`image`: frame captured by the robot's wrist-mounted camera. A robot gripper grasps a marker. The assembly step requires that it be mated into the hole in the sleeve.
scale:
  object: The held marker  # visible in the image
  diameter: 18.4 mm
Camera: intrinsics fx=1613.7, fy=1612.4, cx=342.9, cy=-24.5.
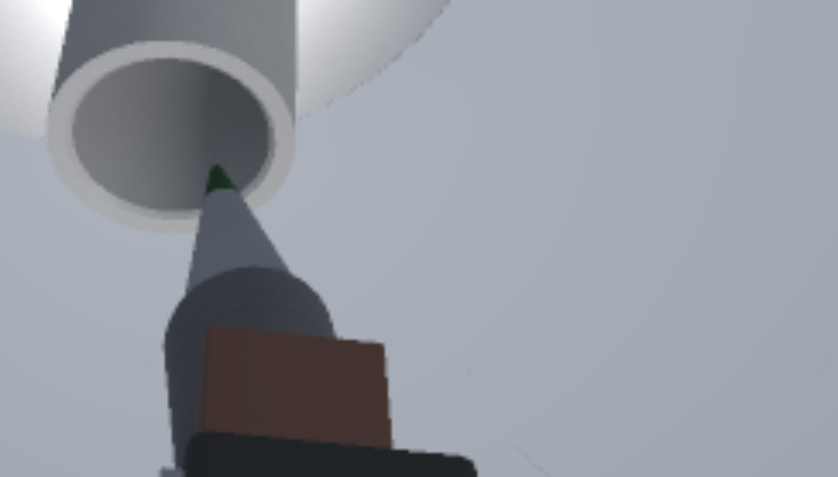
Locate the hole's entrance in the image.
(171, 141)
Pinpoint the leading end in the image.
(216, 171)
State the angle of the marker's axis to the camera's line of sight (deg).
25°
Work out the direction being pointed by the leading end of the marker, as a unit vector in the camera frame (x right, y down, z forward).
[-0.15, -0.31, 0.94]
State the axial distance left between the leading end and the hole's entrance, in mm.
2 mm
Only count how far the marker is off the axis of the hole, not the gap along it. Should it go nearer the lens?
Yes
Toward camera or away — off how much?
3 mm away from the camera.
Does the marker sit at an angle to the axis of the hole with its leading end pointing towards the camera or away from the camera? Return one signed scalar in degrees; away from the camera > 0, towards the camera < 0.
16
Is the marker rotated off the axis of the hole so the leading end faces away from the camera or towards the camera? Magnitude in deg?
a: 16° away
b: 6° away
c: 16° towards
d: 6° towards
a
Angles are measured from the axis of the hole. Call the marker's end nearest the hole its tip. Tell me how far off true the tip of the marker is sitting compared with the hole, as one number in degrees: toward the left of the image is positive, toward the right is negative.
6°
